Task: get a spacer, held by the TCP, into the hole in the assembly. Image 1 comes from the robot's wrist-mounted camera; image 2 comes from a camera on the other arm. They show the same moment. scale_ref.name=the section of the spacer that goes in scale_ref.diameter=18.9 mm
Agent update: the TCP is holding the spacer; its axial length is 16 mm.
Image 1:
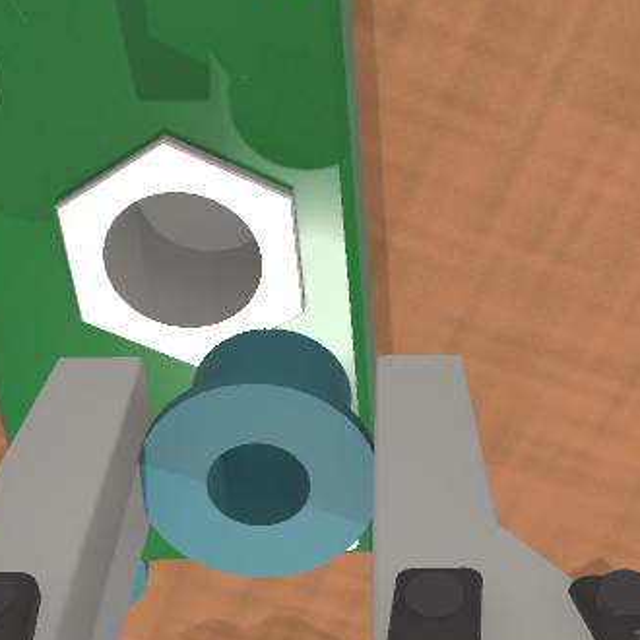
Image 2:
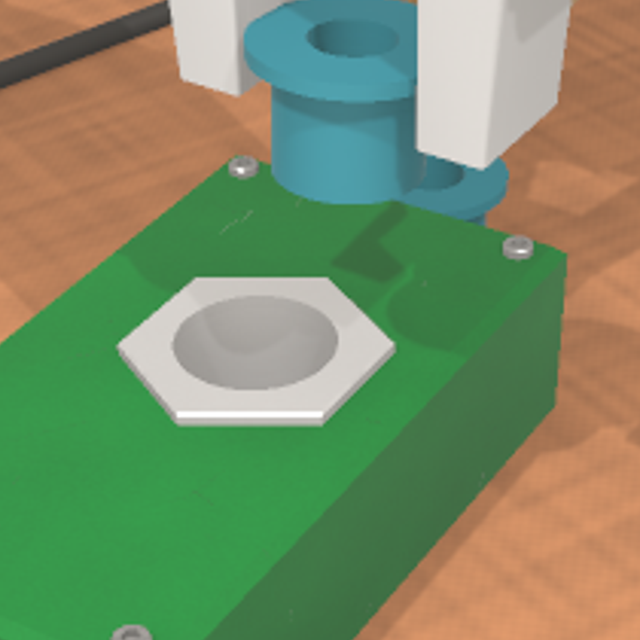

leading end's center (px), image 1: x=272, y=396
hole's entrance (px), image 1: x=183, y=262
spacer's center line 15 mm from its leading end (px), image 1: x=259, y=477
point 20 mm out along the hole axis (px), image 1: x=157, y=343
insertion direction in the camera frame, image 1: [-0.01, -0.51, 0.86]
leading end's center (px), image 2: x=348, y=168
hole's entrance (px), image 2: x=255, y=341
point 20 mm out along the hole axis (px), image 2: x=249, y=212
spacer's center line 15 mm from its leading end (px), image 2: x=352, y=49
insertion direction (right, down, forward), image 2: [0.03, 0.72, 0.69]
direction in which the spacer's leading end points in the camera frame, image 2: [-0.01, 0.76, 0.65]
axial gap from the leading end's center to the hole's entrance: 3.1 cm
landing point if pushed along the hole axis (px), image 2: x=349, y=377
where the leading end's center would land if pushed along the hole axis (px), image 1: x=291, y=262
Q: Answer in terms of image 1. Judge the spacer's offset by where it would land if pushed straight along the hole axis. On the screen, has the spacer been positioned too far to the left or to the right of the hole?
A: It has been positioned too far to the right.
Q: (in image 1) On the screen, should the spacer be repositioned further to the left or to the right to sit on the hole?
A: It should be repositioned further to the left.
